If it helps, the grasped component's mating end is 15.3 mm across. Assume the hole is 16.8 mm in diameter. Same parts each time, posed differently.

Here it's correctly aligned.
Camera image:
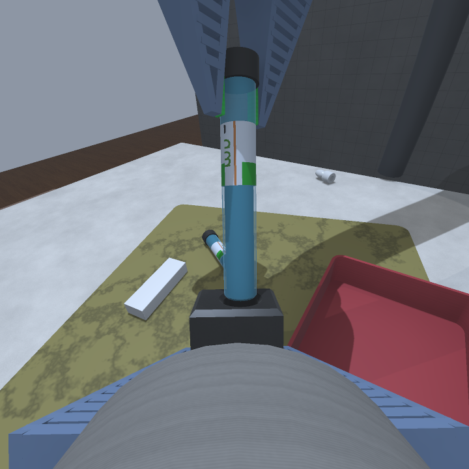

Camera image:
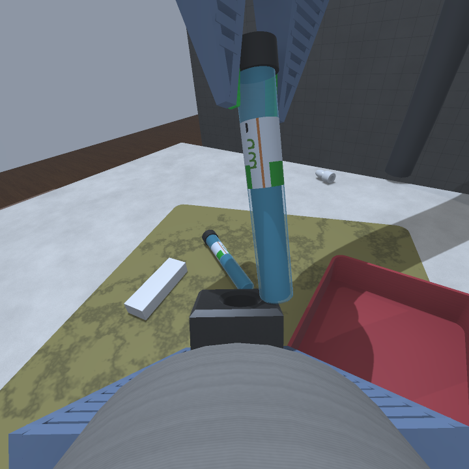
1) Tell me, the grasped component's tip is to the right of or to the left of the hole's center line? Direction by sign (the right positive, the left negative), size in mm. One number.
+16.7
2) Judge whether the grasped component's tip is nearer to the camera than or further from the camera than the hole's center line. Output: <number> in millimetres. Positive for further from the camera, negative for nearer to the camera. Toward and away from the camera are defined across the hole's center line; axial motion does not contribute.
-0.4
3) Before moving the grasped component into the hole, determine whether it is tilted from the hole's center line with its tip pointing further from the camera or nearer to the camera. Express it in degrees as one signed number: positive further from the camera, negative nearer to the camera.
+6.3
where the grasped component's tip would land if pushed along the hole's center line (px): (276, 298)

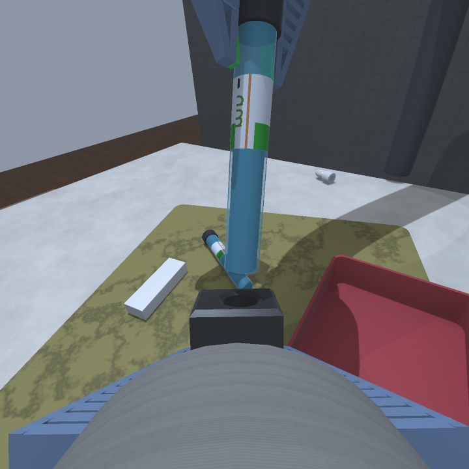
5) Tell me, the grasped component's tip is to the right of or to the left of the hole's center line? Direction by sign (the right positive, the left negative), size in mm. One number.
+0.6
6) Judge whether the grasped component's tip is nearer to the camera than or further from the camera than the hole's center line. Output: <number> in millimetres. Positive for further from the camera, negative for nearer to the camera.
-4.8
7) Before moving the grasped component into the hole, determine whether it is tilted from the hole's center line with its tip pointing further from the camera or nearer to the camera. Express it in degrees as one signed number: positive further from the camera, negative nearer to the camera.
+3.6
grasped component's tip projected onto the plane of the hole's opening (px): (241, 301)

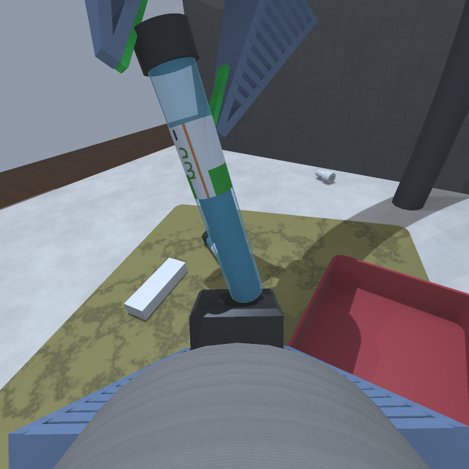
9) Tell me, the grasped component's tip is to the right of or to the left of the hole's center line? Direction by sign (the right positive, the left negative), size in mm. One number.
+3.2
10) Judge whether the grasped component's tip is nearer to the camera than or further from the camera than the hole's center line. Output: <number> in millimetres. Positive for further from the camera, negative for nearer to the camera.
-0.5
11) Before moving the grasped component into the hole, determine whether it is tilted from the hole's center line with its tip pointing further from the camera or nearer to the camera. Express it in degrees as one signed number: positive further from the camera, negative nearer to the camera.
+18.5
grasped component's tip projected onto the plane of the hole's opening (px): (247, 298)
